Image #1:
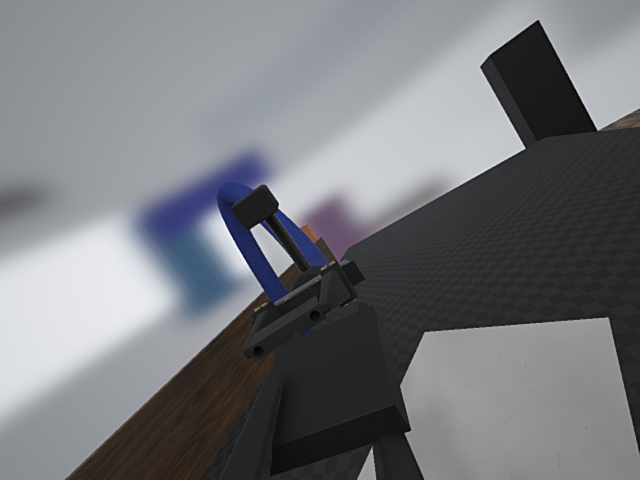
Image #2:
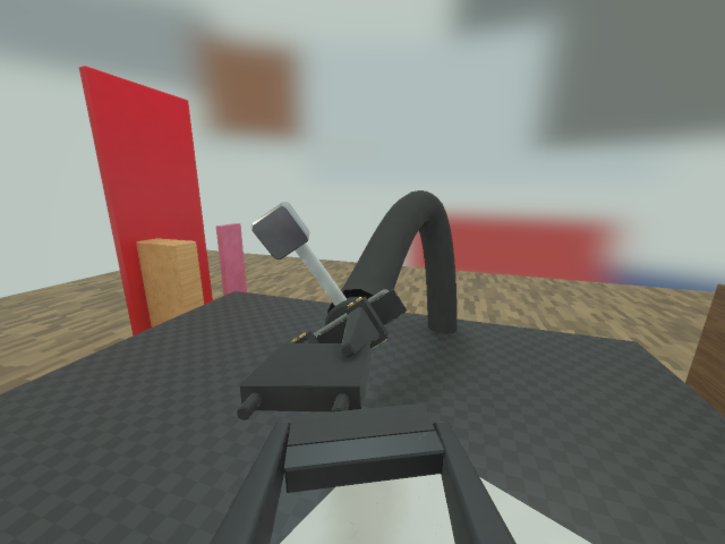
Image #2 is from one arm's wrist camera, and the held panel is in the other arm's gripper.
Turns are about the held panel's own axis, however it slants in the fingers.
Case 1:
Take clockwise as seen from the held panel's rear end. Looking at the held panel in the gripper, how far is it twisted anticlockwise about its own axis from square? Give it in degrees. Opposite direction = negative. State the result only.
30
